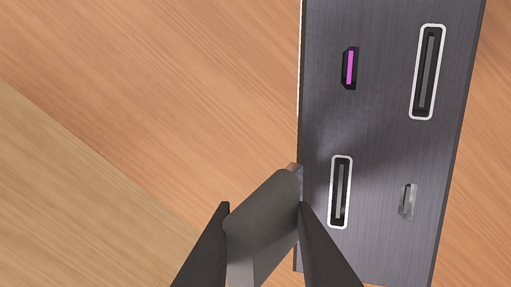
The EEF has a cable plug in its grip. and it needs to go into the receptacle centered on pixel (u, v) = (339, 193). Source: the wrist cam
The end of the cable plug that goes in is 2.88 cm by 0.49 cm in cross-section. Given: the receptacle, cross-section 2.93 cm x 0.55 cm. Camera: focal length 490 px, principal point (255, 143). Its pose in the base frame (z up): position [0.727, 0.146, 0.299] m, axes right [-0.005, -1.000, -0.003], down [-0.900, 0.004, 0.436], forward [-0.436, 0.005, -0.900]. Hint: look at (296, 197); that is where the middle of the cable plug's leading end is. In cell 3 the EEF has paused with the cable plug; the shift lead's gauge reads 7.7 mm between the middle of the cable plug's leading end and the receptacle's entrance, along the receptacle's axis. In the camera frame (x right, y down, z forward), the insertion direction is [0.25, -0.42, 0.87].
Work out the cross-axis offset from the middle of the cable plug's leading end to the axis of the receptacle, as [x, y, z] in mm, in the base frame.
[-0.7, -14.1, 3.6]
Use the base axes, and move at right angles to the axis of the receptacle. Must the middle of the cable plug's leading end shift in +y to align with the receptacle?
No
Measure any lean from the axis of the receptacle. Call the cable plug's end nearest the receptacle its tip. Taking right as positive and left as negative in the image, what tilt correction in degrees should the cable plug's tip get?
-16.9°
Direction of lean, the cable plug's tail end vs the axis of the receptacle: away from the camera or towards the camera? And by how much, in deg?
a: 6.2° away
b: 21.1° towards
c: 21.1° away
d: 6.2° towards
a
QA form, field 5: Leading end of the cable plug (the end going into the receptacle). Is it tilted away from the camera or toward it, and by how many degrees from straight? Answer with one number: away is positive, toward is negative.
-6.2°
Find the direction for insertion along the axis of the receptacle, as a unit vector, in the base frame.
[0.00, -0.25, -0.97]
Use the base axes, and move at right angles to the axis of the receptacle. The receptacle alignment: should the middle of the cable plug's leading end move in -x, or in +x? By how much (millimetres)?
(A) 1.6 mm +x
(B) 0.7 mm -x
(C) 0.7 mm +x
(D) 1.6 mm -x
B
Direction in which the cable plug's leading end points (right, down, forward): [0.53, -0.42, 0.74]
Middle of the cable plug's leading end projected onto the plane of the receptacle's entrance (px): (300, 186)
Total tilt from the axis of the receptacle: 18.0°
